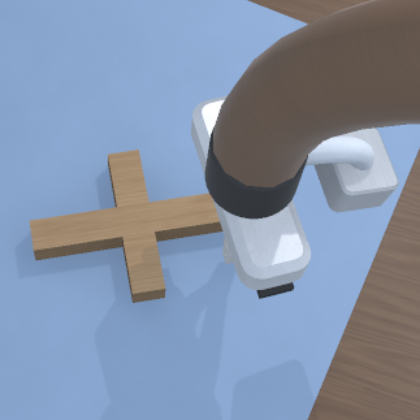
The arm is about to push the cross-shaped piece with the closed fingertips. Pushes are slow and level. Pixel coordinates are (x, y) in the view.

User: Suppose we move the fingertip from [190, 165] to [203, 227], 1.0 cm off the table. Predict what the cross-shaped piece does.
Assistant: It slides, and turns clockwise by about 20° (seen from above).
